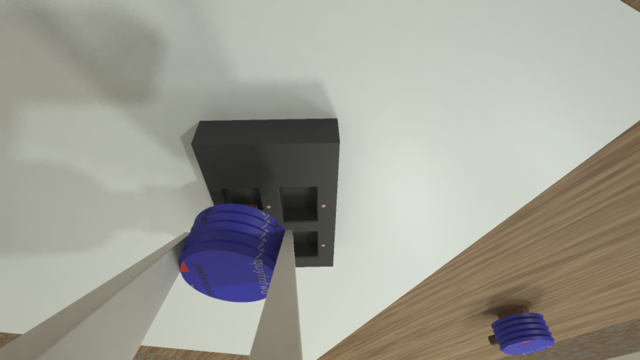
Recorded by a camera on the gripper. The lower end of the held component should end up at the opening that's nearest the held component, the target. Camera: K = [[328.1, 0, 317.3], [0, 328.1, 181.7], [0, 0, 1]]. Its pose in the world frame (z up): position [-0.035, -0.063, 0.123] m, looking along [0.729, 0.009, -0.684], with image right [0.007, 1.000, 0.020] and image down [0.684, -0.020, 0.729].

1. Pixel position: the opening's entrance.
(244, 207)
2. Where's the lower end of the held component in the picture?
(245, 219)
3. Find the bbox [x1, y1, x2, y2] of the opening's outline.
[220, 188, 265, 223]
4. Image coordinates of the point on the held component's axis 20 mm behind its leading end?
(236, 253)
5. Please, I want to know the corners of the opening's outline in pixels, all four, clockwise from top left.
(220, 189), (258, 188), (265, 222), (231, 223)
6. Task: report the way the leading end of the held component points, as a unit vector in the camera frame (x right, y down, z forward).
[0.05, -0.69, 0.72]
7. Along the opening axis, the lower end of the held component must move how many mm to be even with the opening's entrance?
7 mm
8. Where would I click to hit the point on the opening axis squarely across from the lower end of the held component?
(242, 217)
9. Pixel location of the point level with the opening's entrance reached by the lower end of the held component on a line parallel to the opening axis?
(247, 209)
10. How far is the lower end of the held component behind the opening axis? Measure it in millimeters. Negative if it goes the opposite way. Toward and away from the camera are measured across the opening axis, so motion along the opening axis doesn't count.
1
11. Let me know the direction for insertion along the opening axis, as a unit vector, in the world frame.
[0.00, 0.00, -1.00]
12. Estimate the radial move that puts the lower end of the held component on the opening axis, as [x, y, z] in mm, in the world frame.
[-1.8, -1.4, 0.0]
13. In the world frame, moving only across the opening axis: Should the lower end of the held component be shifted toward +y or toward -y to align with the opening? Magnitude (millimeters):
1 mm -y
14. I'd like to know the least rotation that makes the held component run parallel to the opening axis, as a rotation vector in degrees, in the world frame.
[-4, 3, 0]
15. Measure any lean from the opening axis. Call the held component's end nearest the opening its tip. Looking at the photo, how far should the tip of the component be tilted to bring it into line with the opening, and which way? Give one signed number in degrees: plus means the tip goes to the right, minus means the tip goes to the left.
-4.7°
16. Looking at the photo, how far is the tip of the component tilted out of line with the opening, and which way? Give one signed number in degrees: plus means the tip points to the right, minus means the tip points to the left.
4.7°
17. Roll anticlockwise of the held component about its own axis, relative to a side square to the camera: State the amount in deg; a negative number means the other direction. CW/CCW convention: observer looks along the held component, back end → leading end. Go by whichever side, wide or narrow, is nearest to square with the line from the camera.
18.4
